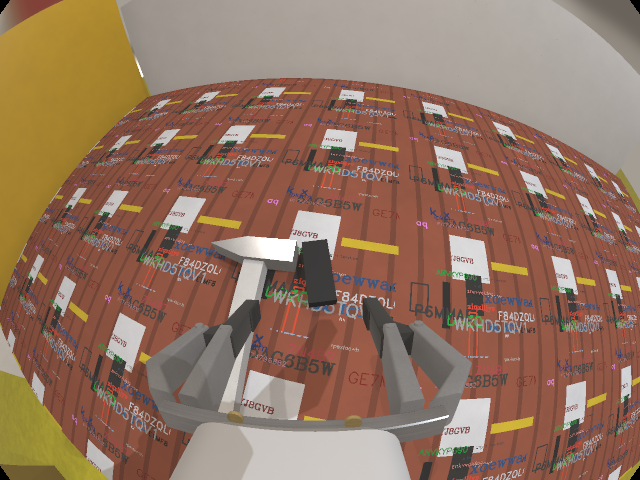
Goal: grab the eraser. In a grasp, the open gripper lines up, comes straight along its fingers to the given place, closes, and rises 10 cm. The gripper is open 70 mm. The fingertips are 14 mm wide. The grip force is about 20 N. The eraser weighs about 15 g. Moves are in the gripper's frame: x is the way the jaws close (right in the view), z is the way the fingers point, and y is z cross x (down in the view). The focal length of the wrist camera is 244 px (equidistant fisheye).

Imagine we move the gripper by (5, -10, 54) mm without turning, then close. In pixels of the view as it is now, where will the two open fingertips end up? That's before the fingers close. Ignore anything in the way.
(279, 274) and (359, 272)

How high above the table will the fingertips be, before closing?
11 mm

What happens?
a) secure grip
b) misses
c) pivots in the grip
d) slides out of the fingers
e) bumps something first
a

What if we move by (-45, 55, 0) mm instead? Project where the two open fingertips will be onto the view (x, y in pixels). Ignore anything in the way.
(215, 366) and (300, 372)

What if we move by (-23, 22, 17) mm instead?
(240, 324) and (328, 325)

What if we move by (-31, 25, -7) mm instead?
(221, 342) and (317, 345)
